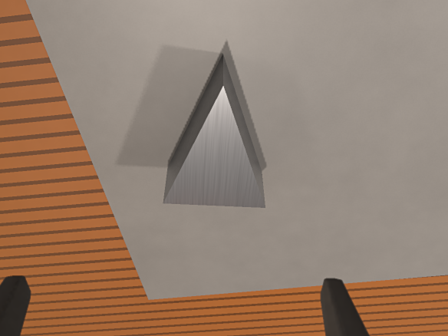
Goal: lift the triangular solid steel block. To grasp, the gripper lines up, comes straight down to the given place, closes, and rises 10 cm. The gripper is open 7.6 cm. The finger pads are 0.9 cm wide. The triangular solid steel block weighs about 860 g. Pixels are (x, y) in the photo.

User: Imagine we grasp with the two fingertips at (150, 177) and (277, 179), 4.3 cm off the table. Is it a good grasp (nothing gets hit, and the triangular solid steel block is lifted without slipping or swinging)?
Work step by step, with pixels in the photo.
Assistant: Way in: clear.
Between the pads: nothing. They close 0.6 cm short of it.
Answer: No
